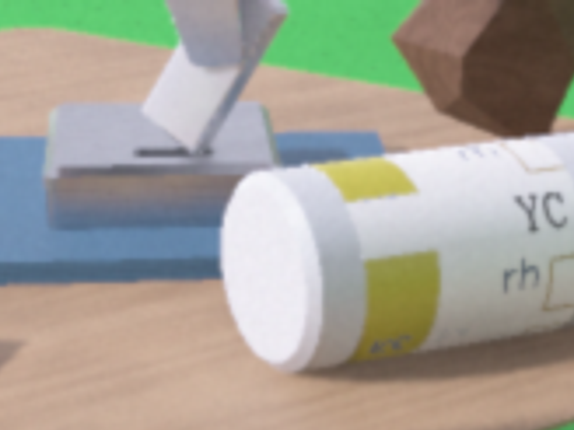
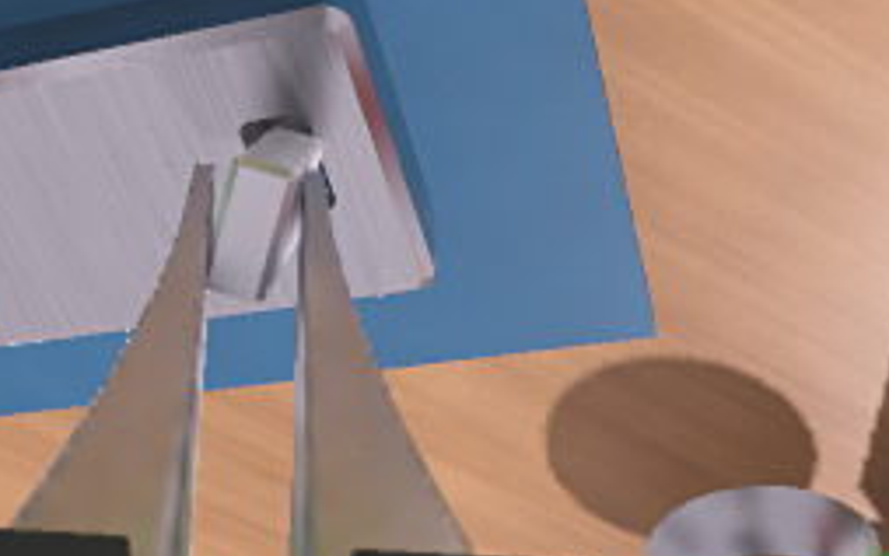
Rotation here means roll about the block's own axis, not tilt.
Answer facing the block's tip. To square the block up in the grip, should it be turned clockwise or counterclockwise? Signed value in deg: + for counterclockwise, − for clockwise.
-13
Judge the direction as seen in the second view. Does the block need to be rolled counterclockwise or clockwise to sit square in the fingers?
counterclockwise
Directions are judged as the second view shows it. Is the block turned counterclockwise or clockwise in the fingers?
clockwise
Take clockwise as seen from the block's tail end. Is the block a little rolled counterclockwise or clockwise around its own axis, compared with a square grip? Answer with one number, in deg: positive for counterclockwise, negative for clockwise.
-13
